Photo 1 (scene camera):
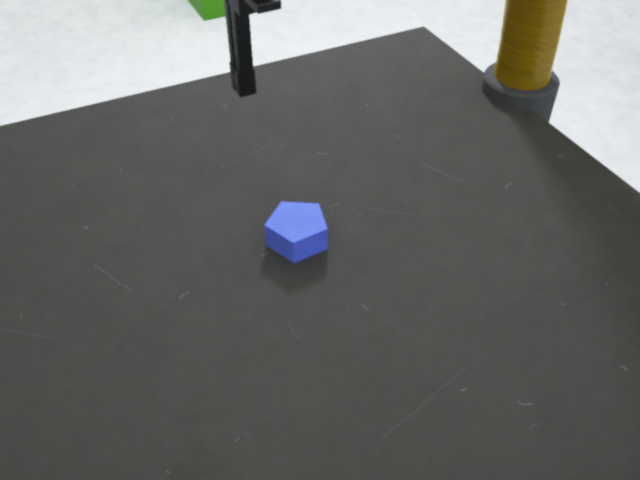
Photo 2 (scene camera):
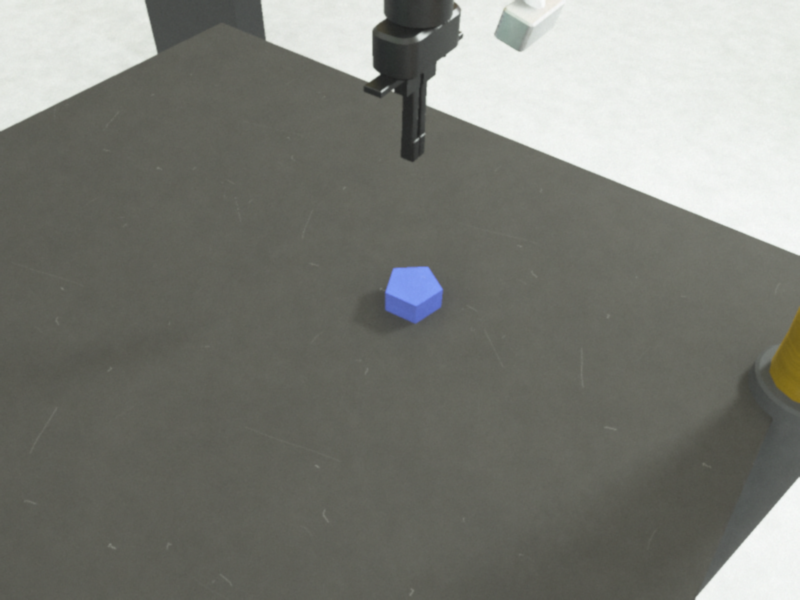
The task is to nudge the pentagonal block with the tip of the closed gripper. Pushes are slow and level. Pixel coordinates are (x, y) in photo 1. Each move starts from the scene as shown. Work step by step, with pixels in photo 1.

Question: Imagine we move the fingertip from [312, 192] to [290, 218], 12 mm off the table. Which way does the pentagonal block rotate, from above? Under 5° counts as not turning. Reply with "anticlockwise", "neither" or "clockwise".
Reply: Center of mass: [297, 230]
Looking along the push, its line passes 15 mm right of the center of mass.
Pushing on the right turns it counterclockwise.
Answer: anticlockwise

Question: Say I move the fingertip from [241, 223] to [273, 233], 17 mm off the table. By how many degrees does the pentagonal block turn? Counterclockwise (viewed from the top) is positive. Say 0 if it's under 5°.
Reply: Center of mass: [297, 230]
Looking along the push, its line passes 17 mm right of the center of mass.
Pushing on the right turns it counterclockwise.
Answer: 22
